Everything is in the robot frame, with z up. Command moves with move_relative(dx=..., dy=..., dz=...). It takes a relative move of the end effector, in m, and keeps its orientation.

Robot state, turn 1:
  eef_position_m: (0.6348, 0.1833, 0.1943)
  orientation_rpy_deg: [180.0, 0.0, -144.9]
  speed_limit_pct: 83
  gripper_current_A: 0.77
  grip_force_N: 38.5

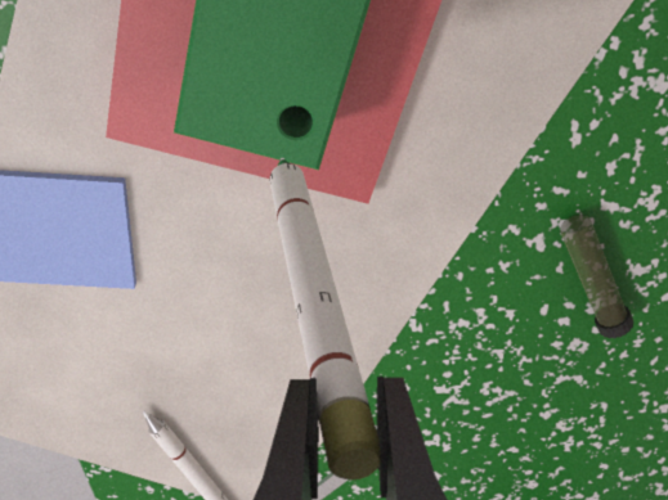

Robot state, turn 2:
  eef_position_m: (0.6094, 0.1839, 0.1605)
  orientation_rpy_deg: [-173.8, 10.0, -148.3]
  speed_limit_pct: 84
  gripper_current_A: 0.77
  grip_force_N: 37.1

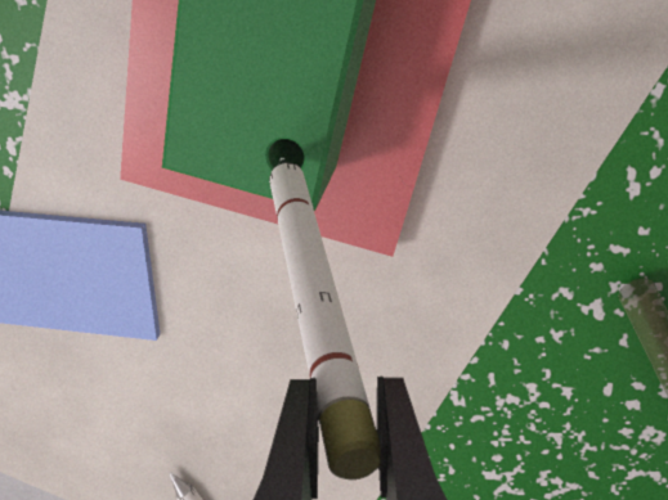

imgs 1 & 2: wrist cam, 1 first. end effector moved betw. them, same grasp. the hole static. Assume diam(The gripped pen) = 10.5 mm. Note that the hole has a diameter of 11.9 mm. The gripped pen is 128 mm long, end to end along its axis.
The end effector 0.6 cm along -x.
move_relative(dx=-0.0060, dy=0.0000, dz=0.0000)
